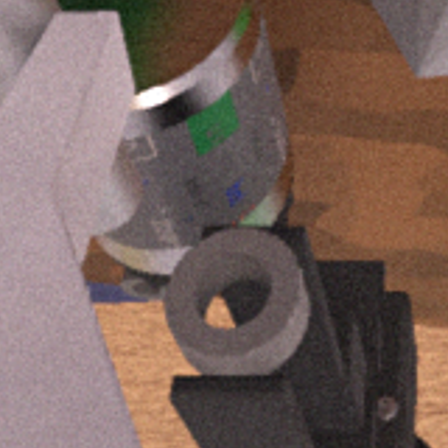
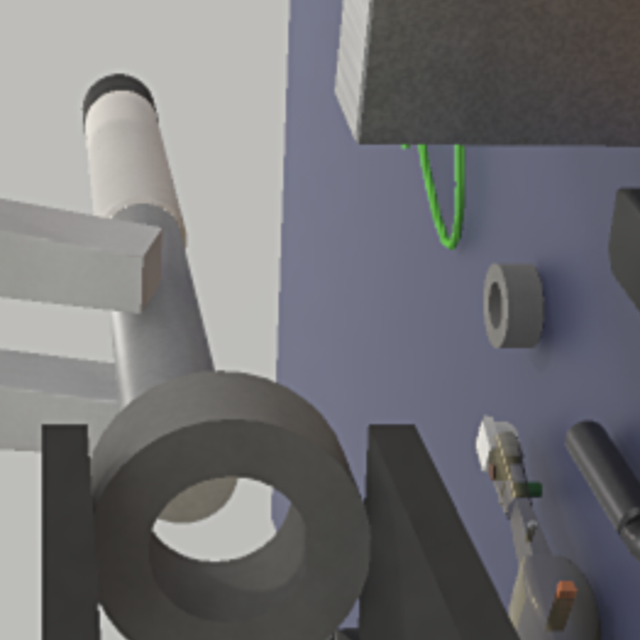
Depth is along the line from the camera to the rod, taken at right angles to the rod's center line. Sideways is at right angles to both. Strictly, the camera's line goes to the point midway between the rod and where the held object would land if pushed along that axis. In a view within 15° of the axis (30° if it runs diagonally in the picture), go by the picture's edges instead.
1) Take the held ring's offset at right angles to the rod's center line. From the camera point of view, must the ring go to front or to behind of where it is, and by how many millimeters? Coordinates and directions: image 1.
To behind, 6.3 mm

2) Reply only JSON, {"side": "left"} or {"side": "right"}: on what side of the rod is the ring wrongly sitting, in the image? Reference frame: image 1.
{"side": "right"}

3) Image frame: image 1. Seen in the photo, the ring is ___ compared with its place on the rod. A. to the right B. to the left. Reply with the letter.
A

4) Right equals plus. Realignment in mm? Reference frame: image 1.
-9.7 mm
